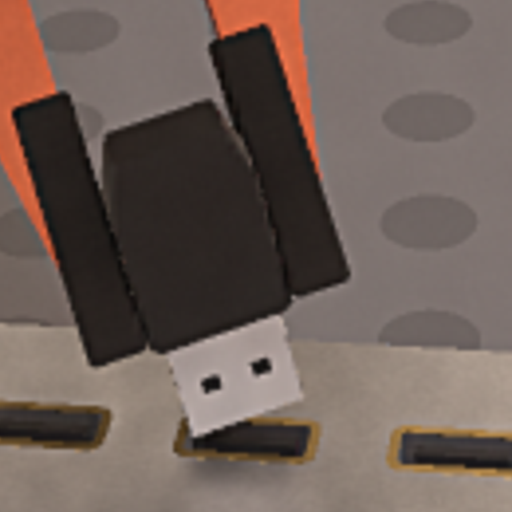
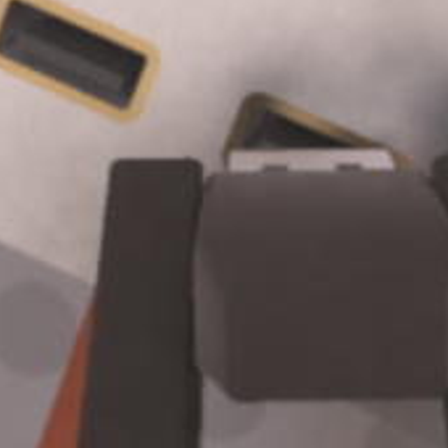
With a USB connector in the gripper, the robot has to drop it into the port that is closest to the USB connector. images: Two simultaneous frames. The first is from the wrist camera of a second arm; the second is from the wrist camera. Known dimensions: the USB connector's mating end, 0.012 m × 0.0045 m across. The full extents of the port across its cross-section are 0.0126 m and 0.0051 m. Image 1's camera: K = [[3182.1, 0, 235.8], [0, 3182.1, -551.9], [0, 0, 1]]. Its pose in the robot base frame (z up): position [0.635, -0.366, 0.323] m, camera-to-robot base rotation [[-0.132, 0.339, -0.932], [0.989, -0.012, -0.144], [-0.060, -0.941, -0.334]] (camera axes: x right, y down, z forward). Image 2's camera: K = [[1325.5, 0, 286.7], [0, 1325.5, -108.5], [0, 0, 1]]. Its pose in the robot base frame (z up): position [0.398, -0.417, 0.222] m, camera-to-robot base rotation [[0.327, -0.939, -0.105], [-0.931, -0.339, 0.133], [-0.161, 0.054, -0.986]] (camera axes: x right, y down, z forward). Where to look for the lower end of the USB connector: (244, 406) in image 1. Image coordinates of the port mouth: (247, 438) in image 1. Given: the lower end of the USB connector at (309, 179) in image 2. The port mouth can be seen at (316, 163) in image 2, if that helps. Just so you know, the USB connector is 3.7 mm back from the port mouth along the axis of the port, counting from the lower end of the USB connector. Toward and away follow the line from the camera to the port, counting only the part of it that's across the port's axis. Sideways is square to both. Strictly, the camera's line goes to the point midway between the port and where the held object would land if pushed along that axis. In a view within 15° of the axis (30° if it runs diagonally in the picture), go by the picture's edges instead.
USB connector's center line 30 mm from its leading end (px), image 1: (173, 167)
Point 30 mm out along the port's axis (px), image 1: (229, 183)
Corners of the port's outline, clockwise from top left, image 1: (191, 419), (312, 426), (304, 457), (182, 450)
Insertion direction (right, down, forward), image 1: [0.06, 0.94, 0.33]
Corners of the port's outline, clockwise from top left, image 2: (255, 102), (402, 167), (377, 225), (232, 159)
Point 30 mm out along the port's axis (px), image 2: (242, 298)
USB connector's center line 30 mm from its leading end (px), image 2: (332, 315)
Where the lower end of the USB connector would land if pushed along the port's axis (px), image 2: (316, 166)
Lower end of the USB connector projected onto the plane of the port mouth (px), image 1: (246, 436)
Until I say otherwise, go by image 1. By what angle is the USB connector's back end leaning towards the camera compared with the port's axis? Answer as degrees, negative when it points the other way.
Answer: +3
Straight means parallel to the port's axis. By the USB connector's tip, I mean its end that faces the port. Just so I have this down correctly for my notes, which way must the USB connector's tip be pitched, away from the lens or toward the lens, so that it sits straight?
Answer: Toward
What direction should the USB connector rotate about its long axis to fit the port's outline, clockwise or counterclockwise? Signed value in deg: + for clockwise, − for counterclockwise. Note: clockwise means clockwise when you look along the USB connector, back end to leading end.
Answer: +23
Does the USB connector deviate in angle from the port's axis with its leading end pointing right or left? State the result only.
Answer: Right
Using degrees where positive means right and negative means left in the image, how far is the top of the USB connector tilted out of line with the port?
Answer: -10°
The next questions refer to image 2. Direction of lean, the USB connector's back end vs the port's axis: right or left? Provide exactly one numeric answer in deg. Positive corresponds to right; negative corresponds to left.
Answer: +9
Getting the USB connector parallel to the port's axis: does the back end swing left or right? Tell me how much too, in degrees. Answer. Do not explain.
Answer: Left, 9 degrees
